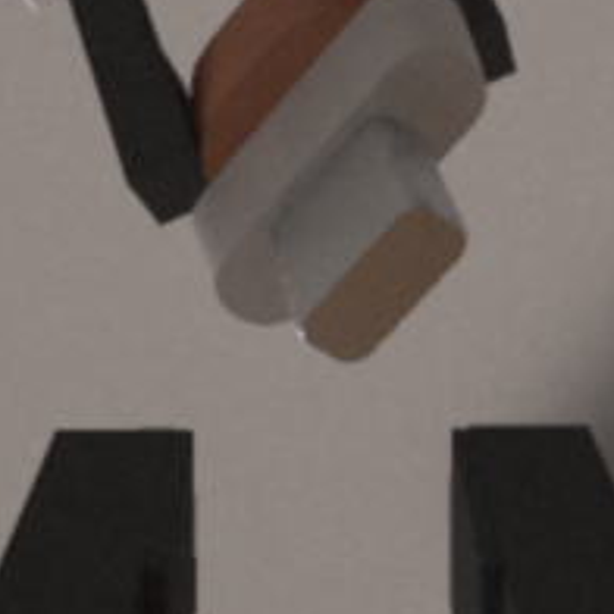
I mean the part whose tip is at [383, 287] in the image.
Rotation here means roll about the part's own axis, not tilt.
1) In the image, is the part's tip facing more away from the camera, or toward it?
Toward
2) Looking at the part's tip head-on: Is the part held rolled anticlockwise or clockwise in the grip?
Anticlockwise
